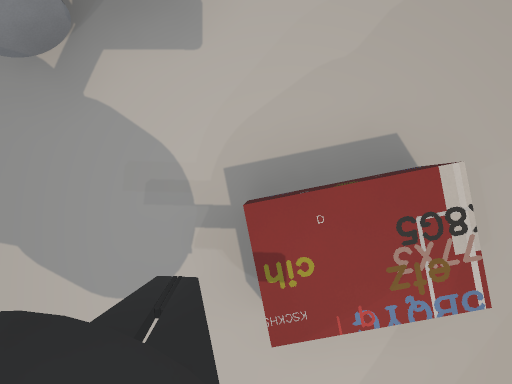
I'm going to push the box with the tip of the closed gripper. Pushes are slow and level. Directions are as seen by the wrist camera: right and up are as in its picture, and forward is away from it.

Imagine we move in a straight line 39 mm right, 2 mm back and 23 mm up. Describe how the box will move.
It slides, and turns clockwise by about 10° (seen from above).

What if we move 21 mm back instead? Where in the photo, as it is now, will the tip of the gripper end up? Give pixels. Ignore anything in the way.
[163, 297]

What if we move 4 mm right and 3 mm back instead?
[185, 282]

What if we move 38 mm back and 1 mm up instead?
[145, 314]
